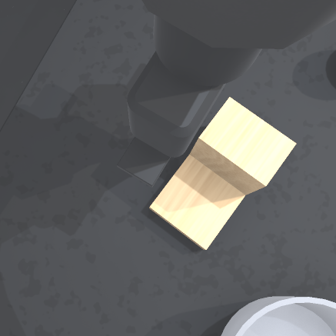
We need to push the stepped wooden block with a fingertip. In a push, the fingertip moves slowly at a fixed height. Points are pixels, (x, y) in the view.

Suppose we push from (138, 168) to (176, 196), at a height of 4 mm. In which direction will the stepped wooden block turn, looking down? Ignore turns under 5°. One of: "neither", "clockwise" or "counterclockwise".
counterclockwise
